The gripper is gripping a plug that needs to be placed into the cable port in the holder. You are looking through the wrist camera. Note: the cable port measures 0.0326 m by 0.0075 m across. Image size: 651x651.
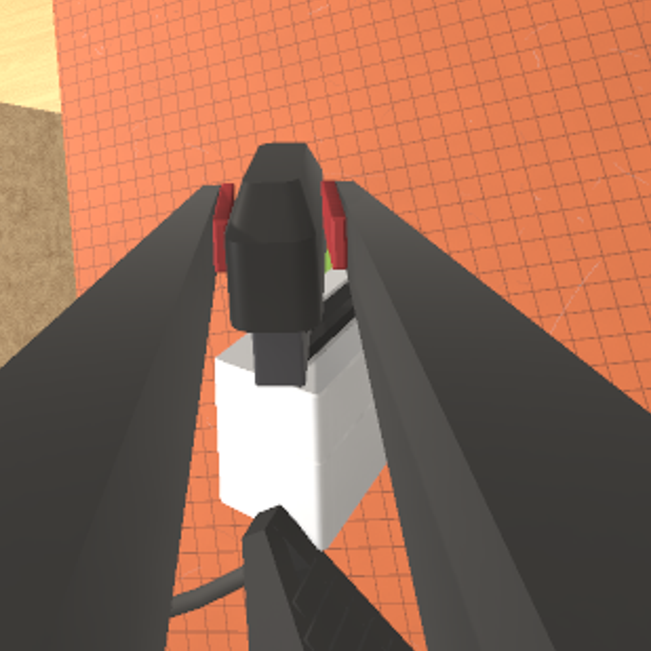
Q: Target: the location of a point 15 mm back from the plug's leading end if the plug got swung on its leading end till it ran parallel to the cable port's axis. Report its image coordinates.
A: (285, 236)
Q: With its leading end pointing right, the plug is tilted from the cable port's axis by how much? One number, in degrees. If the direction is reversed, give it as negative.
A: +1.8
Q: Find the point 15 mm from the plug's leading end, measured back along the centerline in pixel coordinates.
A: (282, 236)
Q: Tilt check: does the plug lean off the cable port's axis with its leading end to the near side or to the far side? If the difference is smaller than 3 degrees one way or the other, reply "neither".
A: neither
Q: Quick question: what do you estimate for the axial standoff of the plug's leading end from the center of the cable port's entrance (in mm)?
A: 3.6
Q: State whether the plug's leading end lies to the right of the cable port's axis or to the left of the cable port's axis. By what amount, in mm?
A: 7.4 mm left
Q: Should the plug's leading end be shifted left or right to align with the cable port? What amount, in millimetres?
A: 7.4 mm right
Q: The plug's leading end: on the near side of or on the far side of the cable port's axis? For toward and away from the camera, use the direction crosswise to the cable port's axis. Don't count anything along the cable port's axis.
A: Near side
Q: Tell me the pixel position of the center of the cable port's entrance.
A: (333, 314)
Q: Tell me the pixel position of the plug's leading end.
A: (288, 329)
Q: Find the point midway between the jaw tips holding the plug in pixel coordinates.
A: (278, 202)
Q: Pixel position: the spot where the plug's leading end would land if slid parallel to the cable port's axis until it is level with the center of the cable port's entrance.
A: (289, 351)
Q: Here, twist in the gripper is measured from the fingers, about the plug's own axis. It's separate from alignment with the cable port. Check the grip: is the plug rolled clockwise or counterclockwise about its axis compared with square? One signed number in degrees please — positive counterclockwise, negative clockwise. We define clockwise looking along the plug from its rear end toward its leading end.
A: -5.7
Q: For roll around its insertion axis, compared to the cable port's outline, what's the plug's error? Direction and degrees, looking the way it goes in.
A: Counterclockwise 27.6°
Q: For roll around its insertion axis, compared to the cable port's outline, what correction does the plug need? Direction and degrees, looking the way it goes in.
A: Clockwise 27.6°
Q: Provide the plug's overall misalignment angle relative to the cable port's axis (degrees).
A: 2.1
